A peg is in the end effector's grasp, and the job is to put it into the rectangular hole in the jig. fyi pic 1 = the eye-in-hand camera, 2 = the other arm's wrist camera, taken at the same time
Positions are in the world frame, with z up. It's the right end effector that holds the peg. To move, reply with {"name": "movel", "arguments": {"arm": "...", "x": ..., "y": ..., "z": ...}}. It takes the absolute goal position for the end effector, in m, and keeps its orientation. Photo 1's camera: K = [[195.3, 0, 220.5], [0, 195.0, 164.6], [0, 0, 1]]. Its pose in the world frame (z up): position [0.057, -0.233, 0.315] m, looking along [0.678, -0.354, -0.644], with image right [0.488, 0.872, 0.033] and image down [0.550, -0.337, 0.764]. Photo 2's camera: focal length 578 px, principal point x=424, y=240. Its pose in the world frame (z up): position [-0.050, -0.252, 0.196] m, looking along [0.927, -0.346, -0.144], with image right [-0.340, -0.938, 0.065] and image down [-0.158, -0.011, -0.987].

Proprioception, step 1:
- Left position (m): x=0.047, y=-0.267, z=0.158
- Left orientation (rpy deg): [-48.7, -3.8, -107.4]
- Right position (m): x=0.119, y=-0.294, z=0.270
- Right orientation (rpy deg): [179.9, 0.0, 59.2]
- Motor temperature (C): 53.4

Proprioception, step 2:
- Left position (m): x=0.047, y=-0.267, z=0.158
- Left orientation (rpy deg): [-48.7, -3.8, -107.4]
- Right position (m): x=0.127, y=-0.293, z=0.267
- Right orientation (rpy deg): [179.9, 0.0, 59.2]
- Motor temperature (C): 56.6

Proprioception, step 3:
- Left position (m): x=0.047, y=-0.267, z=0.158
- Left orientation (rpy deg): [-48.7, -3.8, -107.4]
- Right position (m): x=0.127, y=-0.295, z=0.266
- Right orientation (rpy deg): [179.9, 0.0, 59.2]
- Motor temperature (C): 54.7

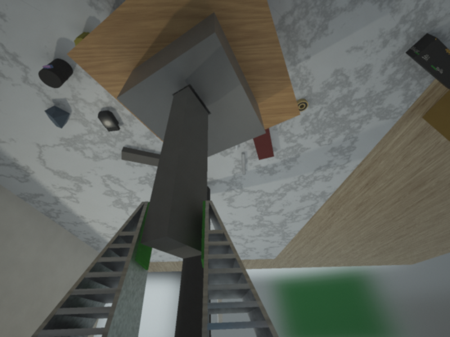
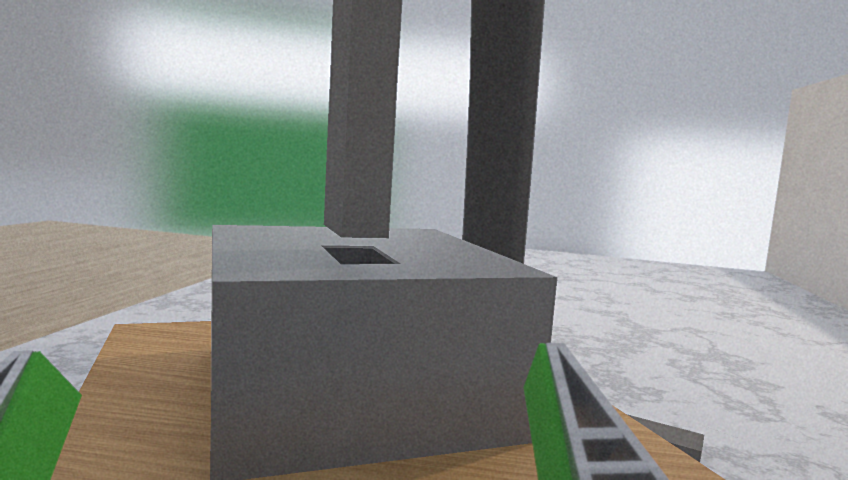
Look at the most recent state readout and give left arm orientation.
[-48.7, -3.8, -107.4]
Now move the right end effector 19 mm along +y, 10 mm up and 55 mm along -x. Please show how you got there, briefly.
Now at x=0.127, y=-0.295, z=0.266
Move by x=-0.055, y=0.019, z=0.010
x: 0.127 - 0.055 = 0.072
y: -0.295 + 0.019 = -0.276
z: 0.266 + 0.010 = 0.276
Answer: {"name": "movel", "arguments": {"arm": "right", "x": 0.072, "y": -0.276, "z": 0.276}}
